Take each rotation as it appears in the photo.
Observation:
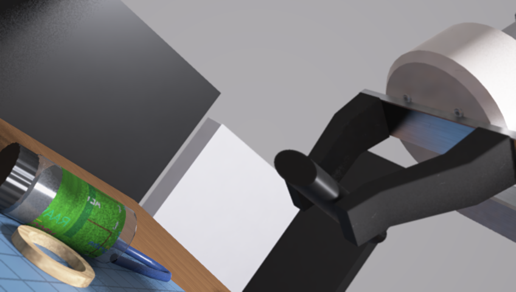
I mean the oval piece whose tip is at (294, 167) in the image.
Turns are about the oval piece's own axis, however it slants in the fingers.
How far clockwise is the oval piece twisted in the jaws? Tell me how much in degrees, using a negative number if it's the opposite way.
3

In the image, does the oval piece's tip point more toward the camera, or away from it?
toward
